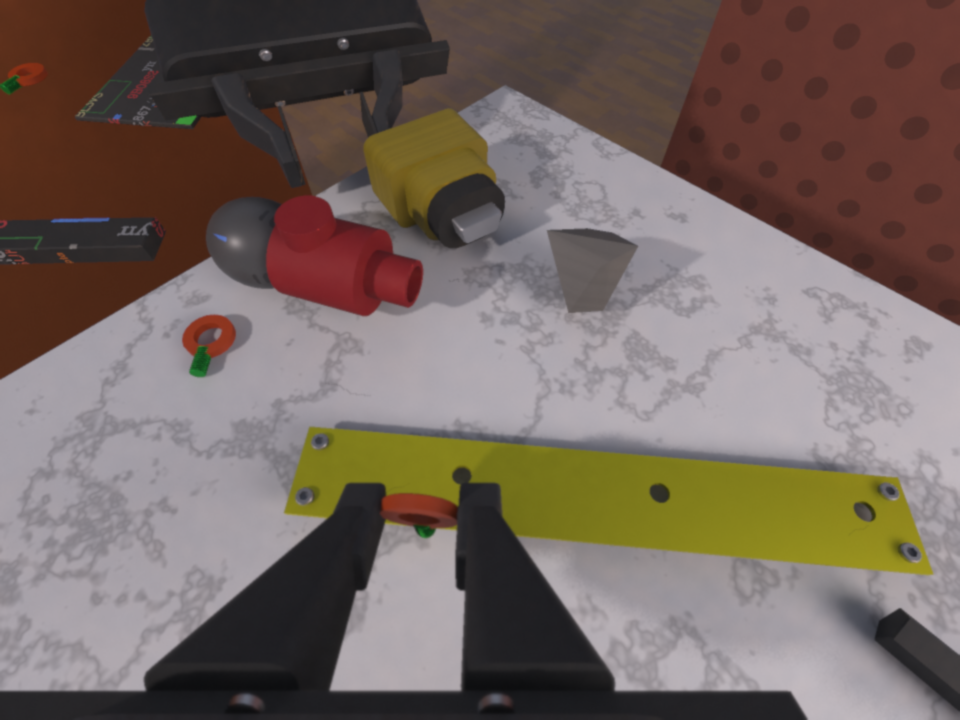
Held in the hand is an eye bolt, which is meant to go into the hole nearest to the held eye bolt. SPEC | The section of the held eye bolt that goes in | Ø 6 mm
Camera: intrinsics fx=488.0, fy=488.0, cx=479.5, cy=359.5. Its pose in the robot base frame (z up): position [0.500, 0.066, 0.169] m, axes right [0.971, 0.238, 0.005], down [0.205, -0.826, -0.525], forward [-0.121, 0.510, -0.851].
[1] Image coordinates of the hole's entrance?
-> [461, 475]
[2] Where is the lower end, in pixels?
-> [426, 527]
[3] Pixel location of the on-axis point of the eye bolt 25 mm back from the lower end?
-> [417, 503]
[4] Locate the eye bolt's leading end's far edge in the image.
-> [424, 517]
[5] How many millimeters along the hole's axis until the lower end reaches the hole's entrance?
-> 16 mm
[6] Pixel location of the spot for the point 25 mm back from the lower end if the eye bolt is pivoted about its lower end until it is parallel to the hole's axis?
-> [416, 502]
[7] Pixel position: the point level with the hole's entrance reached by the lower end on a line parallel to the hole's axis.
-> [430, 539]
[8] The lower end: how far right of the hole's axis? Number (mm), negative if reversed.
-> -13
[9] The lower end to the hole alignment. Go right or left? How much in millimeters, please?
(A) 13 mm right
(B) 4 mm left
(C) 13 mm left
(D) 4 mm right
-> A
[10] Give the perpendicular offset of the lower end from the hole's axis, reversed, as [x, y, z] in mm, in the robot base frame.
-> [4.0, 21.9, 0.0]
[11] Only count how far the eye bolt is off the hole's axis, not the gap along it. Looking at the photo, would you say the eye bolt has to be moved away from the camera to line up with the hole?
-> Yes
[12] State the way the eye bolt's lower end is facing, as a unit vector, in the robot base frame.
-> [-0.01, 0.00, -1.00]
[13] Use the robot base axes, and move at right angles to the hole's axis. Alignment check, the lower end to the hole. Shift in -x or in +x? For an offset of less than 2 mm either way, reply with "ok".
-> +x
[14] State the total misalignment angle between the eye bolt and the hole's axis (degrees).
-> 0°
